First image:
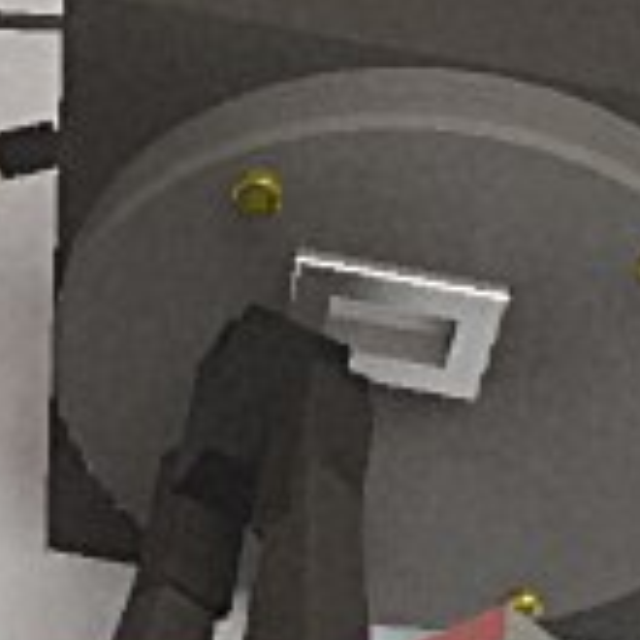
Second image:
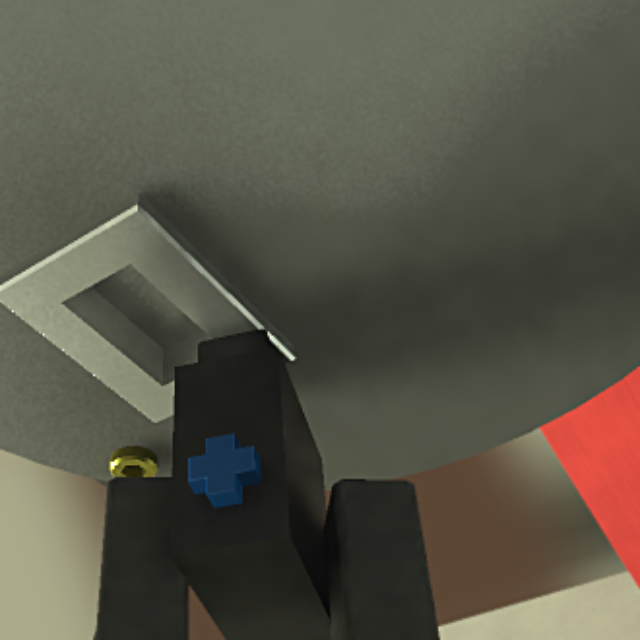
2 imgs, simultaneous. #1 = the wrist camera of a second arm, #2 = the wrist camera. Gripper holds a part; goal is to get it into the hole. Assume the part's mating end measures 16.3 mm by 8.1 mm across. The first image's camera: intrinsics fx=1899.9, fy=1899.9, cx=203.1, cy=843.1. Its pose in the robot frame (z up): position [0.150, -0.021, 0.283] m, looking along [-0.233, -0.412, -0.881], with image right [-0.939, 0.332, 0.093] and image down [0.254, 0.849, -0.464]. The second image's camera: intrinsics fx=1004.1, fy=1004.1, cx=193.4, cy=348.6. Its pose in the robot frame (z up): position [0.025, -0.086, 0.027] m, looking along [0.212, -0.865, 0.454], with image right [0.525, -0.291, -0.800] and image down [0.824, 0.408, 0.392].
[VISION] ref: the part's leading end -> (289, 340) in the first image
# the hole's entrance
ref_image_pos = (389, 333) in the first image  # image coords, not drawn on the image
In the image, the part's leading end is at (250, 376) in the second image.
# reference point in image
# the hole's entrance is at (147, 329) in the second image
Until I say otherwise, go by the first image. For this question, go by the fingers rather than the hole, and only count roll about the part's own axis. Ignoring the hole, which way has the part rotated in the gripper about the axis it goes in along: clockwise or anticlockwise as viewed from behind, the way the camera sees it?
anticlockwise
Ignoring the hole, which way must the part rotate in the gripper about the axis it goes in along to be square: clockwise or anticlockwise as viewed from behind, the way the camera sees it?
clockwise
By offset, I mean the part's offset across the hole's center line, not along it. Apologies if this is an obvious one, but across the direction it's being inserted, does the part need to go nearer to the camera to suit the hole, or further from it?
nearer
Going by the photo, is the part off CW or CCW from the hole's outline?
It's off 19.1° CW.
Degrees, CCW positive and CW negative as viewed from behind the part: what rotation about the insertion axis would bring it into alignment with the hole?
19.1°
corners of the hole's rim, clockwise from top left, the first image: (331, 296), (459, 319), (444, 368), (320, 345)
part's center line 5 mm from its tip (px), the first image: (284, 366)
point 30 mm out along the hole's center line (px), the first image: (365, 498)
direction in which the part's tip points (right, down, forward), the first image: [0.15, -0.87, 0.47]
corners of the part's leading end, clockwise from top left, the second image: (200, 341), (265, 328), (297, 408), (237, 419)
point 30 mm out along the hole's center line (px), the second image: (135, 563)
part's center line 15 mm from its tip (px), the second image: (255, 480)
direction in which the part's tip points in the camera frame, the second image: [0.01, -0.75, 0.66]
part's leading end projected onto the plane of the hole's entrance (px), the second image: (250, 375)
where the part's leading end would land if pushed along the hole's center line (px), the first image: (289, 339)
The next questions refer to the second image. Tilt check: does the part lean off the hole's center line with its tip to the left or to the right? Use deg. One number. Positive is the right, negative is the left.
0.0
